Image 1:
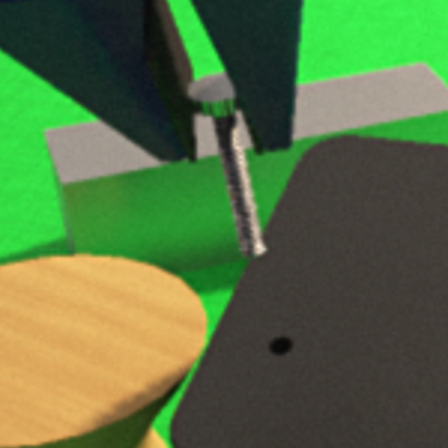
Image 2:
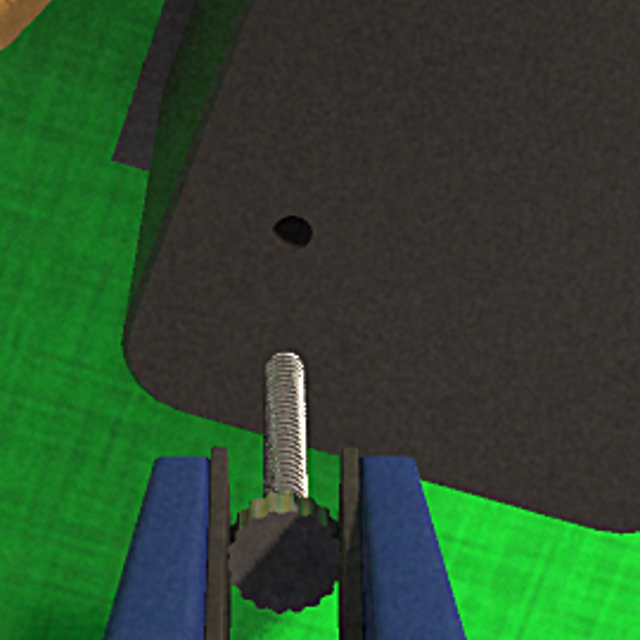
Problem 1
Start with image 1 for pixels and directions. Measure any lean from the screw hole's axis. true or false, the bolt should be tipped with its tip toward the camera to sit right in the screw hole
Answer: false

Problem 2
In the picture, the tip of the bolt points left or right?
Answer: left
